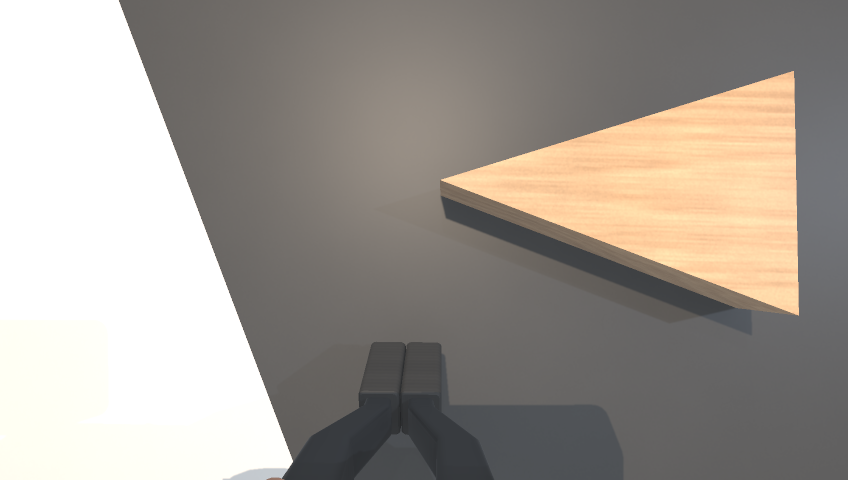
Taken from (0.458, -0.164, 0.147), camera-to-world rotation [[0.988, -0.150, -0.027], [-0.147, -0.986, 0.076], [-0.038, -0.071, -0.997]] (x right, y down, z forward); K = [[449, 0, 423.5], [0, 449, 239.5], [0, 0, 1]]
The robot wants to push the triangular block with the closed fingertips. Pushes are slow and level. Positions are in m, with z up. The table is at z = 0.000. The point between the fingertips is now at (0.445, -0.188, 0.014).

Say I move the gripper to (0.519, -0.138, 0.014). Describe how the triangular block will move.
It slides, and turns clockwise by about 35° (seen from above).
